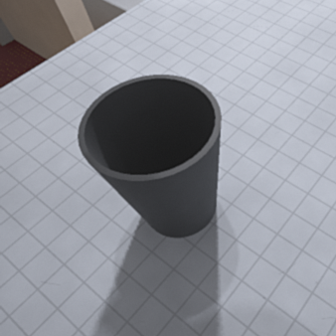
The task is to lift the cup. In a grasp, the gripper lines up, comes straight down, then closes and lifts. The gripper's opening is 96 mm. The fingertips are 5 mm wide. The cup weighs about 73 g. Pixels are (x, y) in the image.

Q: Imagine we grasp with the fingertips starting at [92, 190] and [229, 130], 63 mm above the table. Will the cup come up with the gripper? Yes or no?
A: Yes
